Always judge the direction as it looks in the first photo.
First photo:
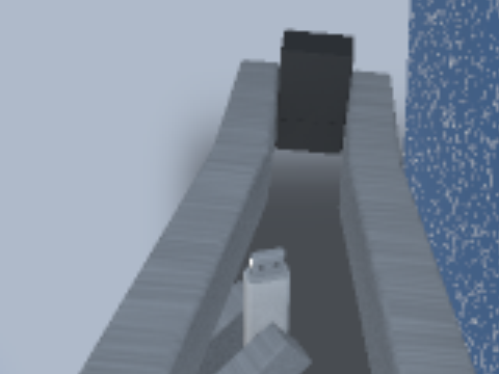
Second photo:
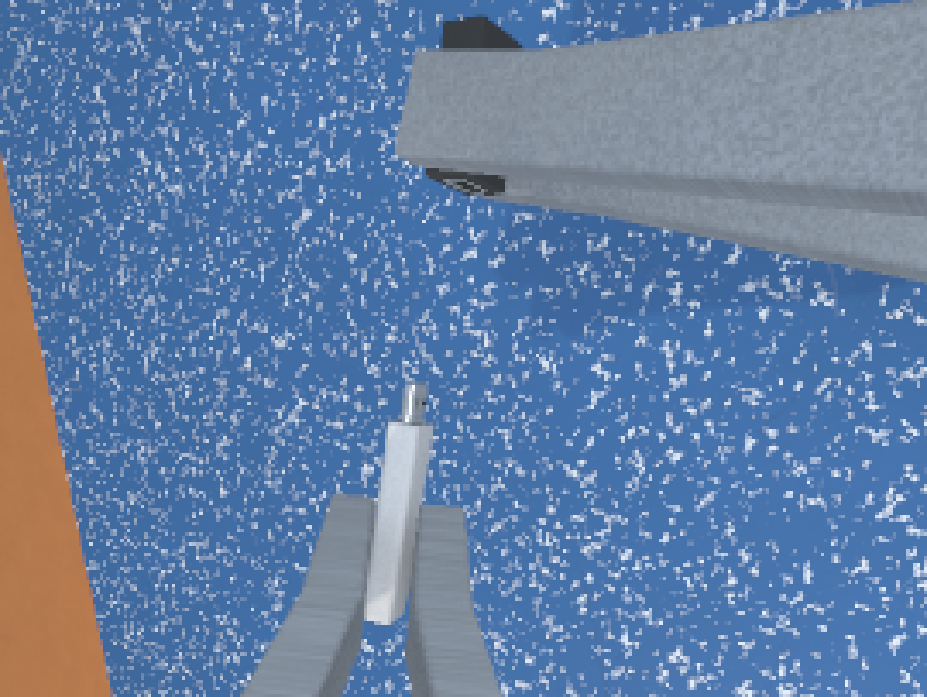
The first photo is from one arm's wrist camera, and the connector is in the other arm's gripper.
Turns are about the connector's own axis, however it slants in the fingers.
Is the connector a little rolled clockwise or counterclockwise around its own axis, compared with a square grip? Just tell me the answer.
clockwise
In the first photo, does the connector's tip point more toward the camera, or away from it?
toward
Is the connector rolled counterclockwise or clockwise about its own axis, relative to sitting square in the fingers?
clockwise
